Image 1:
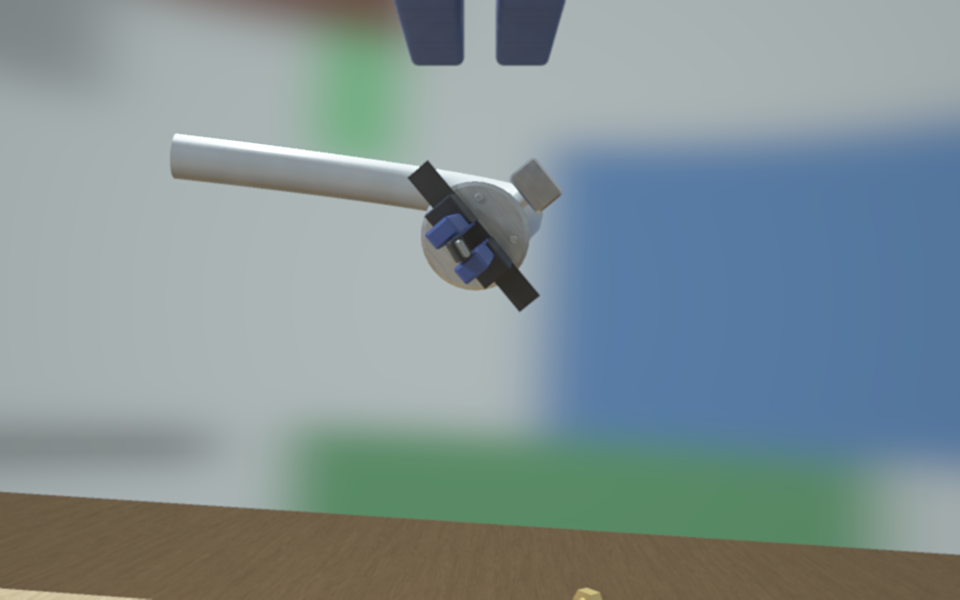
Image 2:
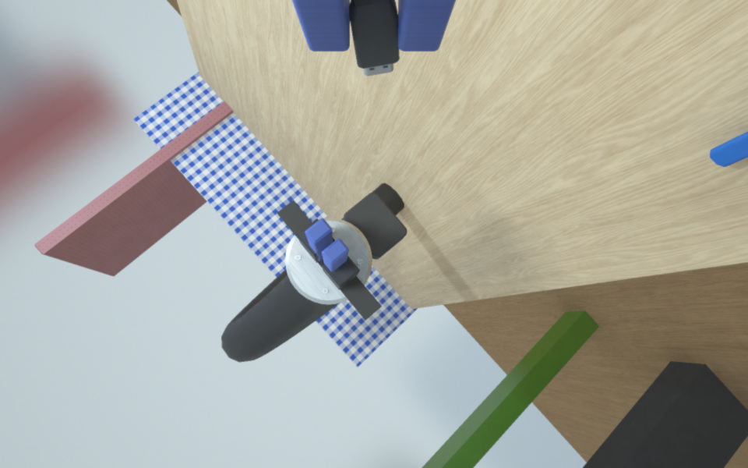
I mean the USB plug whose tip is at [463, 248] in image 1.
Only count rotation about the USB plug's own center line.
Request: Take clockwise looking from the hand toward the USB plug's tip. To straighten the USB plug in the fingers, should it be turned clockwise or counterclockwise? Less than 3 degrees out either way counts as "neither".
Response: clockwise

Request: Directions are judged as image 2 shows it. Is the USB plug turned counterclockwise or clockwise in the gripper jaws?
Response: counterclockwise

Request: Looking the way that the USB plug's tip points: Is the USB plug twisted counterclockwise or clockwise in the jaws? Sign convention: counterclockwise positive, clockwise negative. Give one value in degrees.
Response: +9

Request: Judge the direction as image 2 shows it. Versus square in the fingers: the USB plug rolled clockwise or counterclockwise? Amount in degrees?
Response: counterclockwise, 9 degrees
